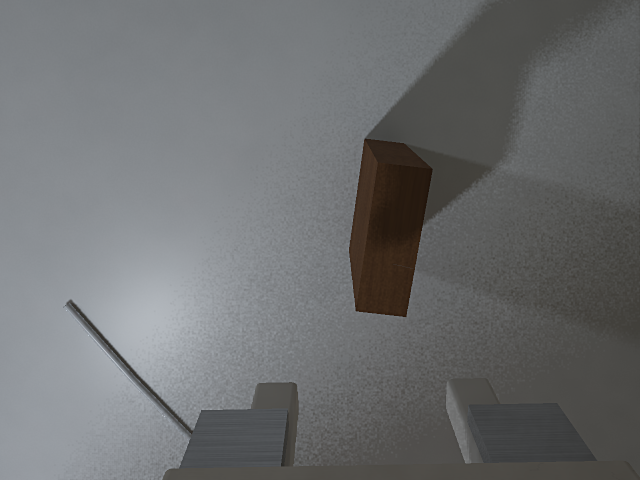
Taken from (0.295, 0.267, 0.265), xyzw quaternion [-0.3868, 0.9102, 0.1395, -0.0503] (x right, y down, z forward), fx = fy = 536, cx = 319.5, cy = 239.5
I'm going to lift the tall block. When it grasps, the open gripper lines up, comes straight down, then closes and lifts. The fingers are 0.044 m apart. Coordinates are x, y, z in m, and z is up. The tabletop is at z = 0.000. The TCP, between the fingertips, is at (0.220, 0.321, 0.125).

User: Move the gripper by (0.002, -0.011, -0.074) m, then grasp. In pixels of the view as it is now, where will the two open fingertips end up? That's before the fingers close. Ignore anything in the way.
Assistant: (322, 278) and (425, 275)

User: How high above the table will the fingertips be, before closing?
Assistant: 0.050 m

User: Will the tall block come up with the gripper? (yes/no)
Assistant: yes
